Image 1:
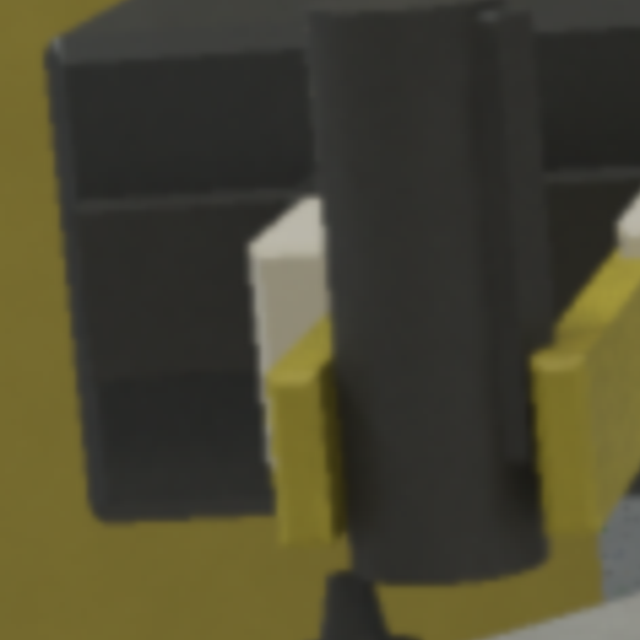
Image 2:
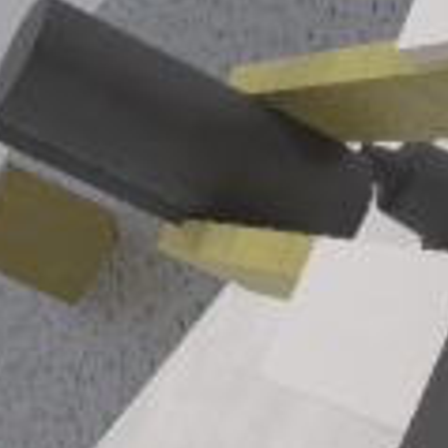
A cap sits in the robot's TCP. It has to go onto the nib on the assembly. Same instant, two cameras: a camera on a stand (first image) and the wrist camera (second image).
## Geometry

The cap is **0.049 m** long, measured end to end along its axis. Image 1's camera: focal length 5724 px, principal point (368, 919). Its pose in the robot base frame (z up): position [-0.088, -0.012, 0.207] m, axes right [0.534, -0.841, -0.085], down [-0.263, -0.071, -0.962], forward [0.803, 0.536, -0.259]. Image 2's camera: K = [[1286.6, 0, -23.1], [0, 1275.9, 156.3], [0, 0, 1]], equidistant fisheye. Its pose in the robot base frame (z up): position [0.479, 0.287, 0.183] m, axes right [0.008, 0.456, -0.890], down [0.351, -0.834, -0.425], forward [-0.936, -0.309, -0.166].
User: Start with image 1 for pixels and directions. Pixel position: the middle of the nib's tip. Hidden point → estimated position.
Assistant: (349, 573)
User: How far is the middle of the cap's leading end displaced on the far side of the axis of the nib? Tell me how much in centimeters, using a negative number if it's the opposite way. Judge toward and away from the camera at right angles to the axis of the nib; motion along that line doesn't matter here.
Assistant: -0.1
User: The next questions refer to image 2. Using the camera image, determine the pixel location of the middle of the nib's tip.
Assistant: (362, 154)
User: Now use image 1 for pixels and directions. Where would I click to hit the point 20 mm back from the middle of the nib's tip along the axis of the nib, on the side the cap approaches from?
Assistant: (329, 348)
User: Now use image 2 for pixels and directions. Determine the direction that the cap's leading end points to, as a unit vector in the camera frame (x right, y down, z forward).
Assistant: [0.89, 0.42, 0.17]
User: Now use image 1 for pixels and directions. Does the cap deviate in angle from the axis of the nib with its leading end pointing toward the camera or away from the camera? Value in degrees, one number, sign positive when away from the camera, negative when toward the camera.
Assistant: 0
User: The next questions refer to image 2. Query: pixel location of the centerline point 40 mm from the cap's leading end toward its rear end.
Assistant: (82, 85)
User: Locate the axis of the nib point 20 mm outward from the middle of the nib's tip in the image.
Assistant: (241, 90)
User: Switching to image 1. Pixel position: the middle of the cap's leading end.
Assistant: (451, 565)
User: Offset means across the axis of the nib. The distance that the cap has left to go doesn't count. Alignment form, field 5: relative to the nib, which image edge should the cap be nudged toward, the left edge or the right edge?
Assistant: Left edge
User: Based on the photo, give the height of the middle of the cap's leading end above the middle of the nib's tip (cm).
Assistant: 0.0 cm
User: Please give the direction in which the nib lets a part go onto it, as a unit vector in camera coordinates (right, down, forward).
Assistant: [0.08, 0.96, 0.26]
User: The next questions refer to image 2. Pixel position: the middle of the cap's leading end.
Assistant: (338, 212)
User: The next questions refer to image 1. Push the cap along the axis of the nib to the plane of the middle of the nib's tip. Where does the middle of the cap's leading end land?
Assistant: (451, 567)
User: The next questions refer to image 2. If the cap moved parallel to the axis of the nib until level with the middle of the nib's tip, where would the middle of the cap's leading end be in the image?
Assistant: (339, 213)
